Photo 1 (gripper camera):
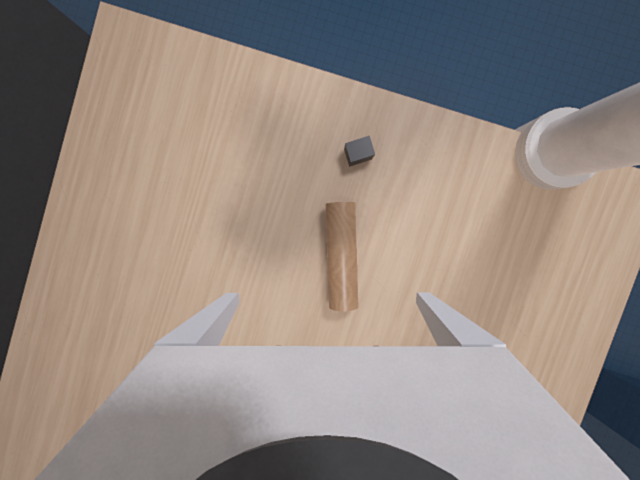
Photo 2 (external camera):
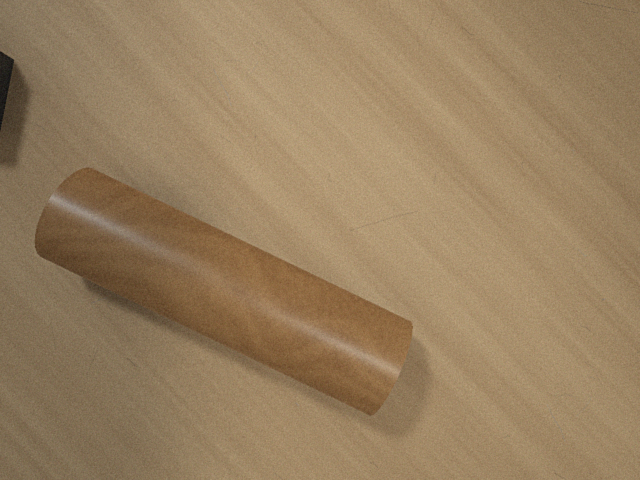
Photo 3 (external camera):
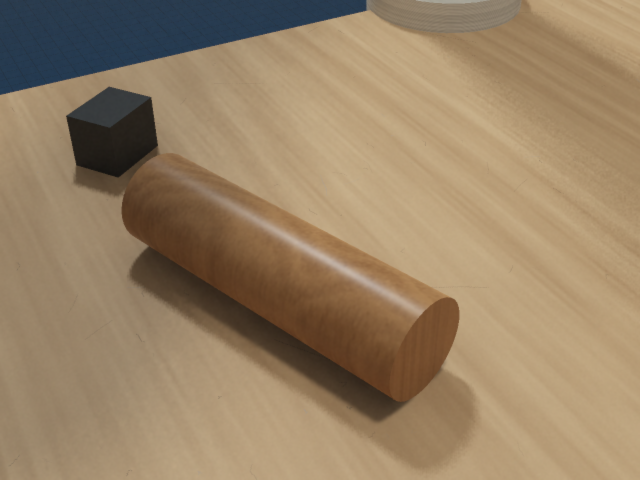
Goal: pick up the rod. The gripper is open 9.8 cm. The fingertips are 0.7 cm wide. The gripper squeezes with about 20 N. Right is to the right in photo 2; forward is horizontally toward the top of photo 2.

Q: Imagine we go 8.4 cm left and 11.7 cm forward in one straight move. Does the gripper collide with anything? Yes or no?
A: No
